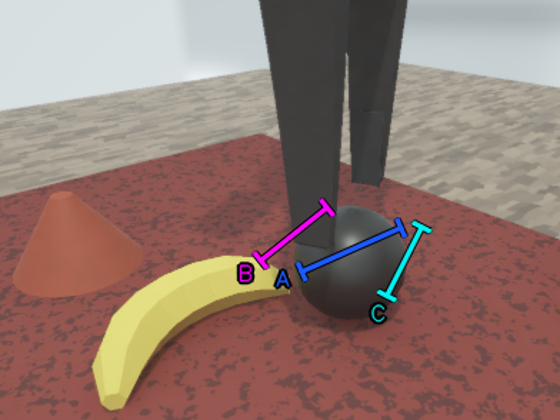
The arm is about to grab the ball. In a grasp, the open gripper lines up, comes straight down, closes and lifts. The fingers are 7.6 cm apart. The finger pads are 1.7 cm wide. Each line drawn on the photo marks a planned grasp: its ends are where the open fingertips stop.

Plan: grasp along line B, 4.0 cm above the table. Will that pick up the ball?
No
